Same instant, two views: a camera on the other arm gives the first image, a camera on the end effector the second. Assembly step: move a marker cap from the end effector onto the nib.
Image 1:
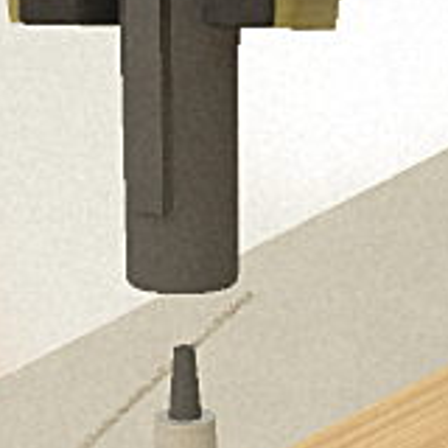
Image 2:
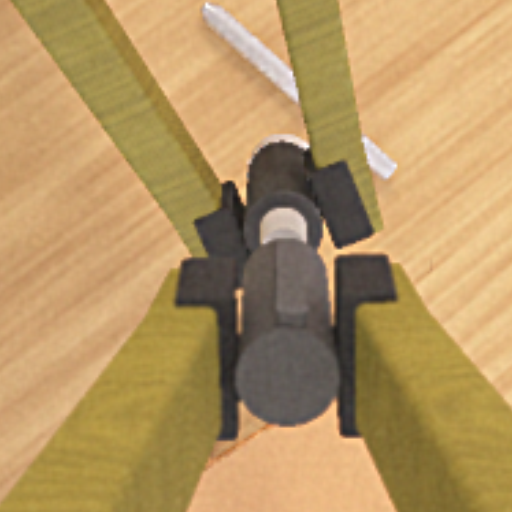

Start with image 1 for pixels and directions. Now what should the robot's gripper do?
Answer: It's lined up and straight, so slide it straight on.
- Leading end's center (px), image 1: (182, 282)
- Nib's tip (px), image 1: (184, 347)
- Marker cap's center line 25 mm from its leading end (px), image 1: (180, 45)
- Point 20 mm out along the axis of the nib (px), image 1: (182, 168)
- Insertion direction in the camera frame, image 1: [0.01, 0.90, 0.43]
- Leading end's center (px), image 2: (285, 278)
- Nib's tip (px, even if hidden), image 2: (284, 264)
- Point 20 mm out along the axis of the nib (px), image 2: (284, 303)
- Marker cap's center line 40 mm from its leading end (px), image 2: (287, 369)
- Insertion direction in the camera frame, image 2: [0.02, -0.34, 0.94]
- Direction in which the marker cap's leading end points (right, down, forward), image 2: [0.02, -0.34, 0.94]
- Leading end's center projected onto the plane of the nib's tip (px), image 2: (285, 264)
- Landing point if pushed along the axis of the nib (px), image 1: (183, 347)
